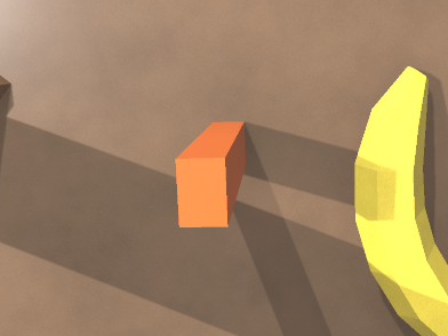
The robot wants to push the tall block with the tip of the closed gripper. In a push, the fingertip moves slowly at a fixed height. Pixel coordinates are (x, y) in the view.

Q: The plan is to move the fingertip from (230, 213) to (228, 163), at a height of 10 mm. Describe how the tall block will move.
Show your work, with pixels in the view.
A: In the view, it goes mostly up.
The center of mass is at (218, 163). Projected to the push's height, it's at (227, 147).
The push's line passes through the center of mass.
Pushing up, through the center of mass, slides it with almost no turn.
Answer: It slides along with almost no turn.
